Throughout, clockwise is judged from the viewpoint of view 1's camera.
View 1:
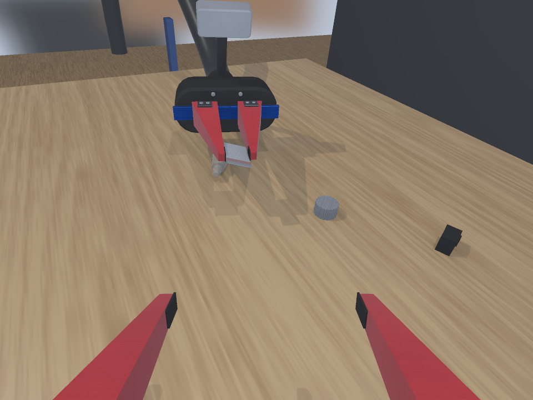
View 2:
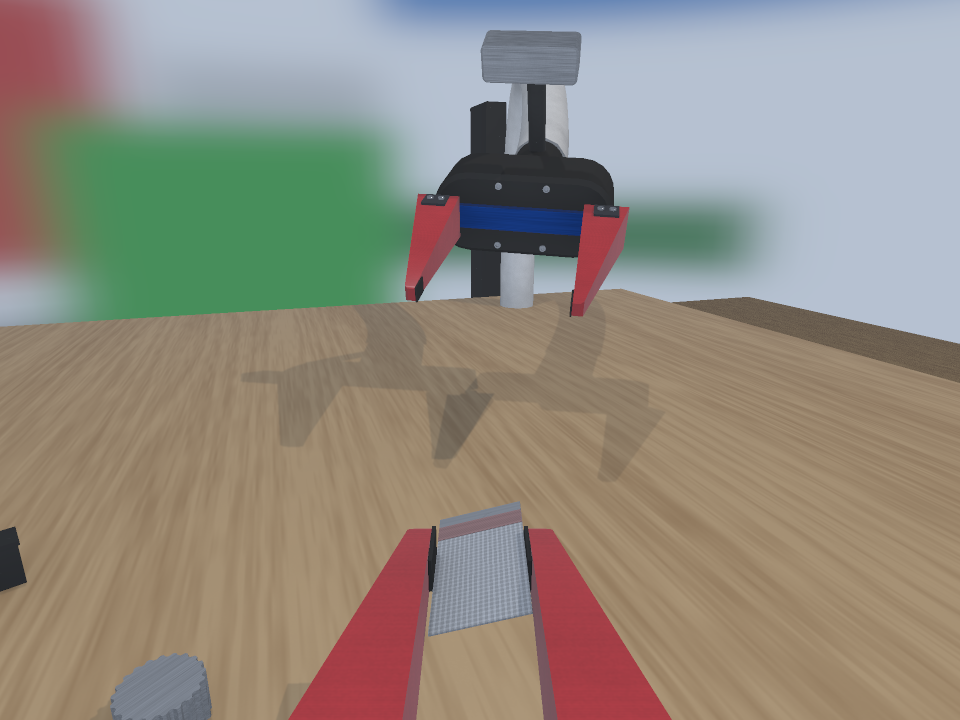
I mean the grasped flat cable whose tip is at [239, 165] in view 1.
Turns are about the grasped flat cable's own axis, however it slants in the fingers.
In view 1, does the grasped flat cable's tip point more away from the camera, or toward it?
toward
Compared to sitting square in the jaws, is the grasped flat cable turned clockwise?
yes
